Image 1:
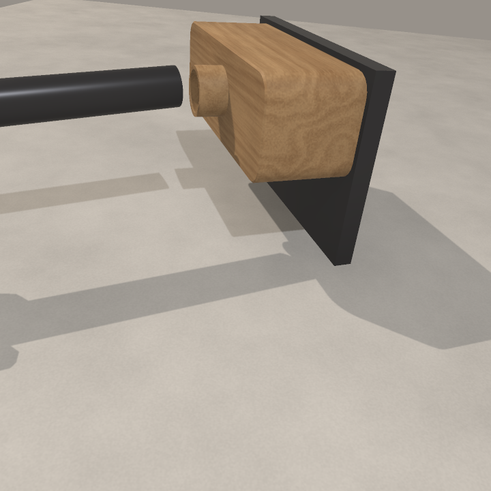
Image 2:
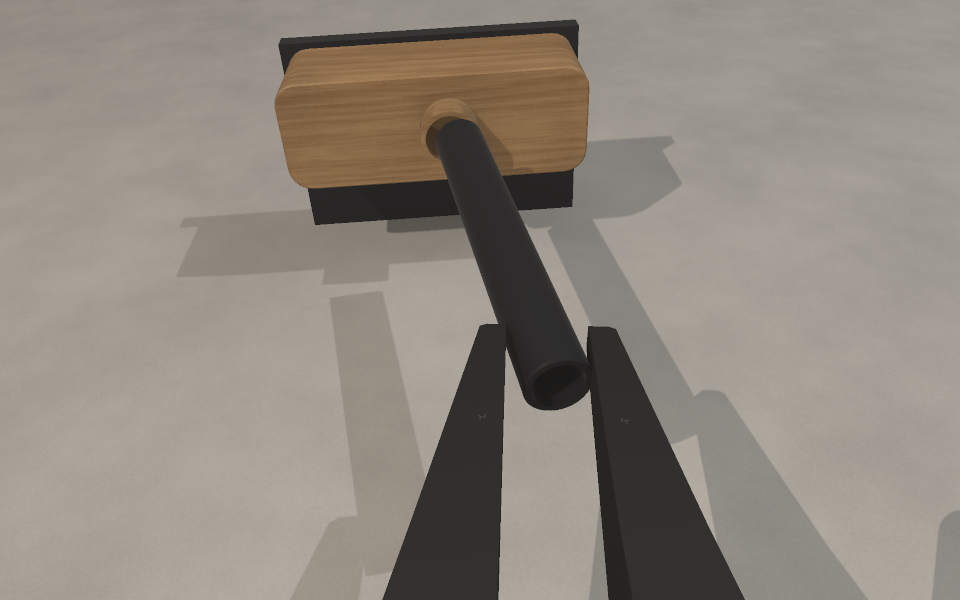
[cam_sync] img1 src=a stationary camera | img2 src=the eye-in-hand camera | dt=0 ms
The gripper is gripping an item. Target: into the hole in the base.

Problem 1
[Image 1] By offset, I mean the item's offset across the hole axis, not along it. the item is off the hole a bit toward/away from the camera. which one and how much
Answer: toward, 3.5 mm
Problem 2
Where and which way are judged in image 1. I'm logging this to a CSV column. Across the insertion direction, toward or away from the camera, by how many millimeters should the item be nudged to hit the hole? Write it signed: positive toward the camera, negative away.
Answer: -3.5
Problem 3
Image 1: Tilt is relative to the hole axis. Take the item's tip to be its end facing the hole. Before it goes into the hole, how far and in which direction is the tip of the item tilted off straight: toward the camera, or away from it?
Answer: 7° away from the camera
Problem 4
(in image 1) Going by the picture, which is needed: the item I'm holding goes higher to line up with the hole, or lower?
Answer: lower
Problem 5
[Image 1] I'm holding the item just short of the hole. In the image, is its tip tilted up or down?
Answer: Up
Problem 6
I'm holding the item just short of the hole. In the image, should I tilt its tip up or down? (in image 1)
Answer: Down
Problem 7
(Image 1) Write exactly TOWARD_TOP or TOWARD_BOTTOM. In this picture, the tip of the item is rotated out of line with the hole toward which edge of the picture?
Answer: TOWARD_TOP
